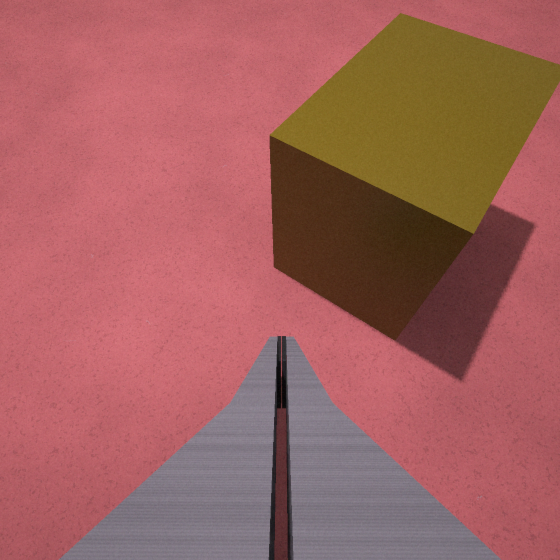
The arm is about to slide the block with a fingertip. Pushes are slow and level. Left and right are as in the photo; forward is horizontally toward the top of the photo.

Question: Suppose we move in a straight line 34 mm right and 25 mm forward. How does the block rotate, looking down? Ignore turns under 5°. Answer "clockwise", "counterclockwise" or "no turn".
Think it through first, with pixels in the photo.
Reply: The push goes from (281, 358) to (376, 291).
In the photo, it goes mostly right.
The center of mass is at (397, 182). Projected to the push's height, it's at (384, 217).
The push's line passes below the center of mass.
Pushing right, below the center of mass, turns it counterclockwise.
Answer: counterclockwise
